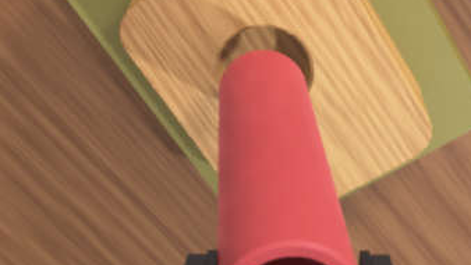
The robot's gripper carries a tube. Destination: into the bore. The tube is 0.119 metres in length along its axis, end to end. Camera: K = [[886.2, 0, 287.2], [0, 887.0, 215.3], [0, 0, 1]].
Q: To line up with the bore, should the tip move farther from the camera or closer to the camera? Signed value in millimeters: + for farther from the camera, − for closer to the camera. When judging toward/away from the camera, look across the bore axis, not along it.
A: -2

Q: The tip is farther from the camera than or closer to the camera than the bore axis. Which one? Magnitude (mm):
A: farther, 2 mm

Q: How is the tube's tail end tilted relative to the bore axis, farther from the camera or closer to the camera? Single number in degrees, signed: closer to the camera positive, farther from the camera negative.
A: 5

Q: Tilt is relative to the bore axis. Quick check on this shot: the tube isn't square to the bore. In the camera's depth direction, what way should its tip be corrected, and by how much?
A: Toward the camera, 5°

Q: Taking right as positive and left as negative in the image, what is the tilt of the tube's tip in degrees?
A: -4°

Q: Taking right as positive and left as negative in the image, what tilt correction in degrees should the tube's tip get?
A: 4°

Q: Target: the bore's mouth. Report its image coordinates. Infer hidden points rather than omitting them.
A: (264, 72)

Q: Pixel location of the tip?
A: (262, 93)

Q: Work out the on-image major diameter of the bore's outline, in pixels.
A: 94 px

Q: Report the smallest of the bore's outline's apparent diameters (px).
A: 87 px

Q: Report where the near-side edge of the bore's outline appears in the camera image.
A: (267, 27)

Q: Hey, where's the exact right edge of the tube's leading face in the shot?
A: (306, 95)

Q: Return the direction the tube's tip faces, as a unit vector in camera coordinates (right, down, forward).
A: [-0.07, -0.44, 0.89]

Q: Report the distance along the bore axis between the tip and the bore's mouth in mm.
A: 12 mm

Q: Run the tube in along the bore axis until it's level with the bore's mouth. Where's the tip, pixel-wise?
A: (264, 77)

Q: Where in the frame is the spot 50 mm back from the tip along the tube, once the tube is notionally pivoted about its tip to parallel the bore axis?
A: (257, 173)
